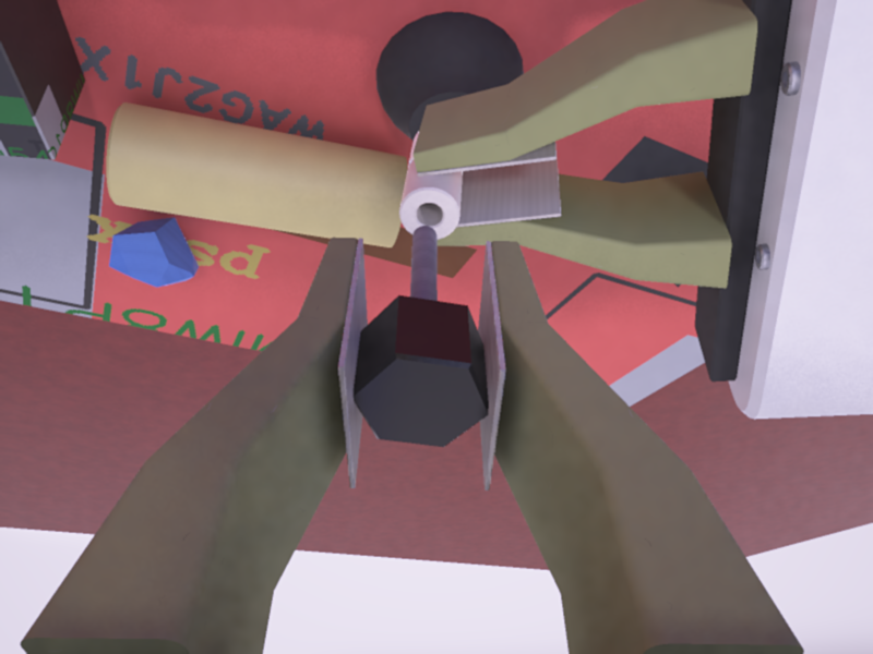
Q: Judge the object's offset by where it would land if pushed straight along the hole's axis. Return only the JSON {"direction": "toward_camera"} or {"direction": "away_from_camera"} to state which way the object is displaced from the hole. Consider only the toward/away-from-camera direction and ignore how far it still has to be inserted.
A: {"direction": "toward_camera"}

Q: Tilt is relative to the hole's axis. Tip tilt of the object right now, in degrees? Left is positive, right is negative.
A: +4°

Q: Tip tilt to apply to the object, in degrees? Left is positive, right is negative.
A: -4°
